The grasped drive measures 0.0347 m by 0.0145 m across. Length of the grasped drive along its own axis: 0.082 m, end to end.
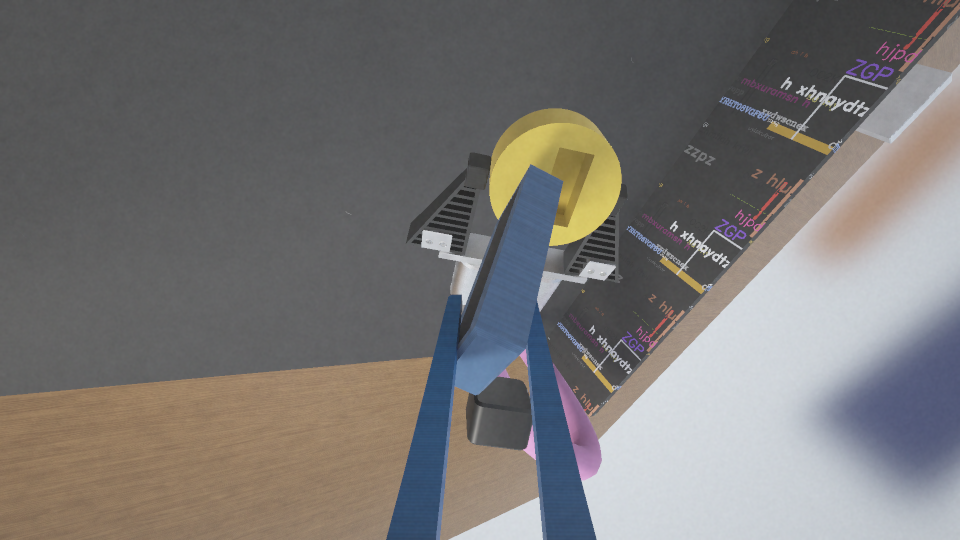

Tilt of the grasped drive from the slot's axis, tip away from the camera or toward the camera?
Toward
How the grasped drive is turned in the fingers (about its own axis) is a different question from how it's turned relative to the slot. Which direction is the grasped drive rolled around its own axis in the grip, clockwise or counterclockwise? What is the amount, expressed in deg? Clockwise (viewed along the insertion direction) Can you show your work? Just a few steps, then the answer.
Across its tip, its midline runs from (515, 195) to (540, 207)
Square in the fingers, that would run from (514, 199) to (541, 203)
So it's rolled about 23° clockwise
=> 23° clockwise
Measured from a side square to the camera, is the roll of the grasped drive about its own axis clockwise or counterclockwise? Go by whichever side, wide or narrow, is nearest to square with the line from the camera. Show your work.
Across its tip, its midline runs from (515, 195) to (540, 207)
Square to the camera, that would run from (514, 197) to (541, 205)
So it's rolled about 12° clockwise
=> Clockwise
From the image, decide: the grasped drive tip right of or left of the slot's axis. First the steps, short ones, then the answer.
Tip at (528, 201), slot at (563, 189)
Gap along the axis ≈ 11.6 mm
Pushed straight in, it lands at (526, 190)
Its miss has a component of 36.6 px left
Scale that way ≈ 2.28 px/mm
Offset = 36.6 / 2.28 = 16.1 mm
=> Left
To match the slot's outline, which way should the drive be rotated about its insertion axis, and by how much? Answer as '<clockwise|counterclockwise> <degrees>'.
counterclockwise 12
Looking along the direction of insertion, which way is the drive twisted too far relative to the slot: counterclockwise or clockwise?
clockwise
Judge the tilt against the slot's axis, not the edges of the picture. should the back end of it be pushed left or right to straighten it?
right
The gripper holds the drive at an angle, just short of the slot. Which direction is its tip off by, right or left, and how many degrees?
Right, 16 degrees
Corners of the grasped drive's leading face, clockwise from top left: (532, 166), (558, 180), (523, 232), (500, 220)
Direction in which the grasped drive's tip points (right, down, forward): [0.25, -0.71, 0.66]
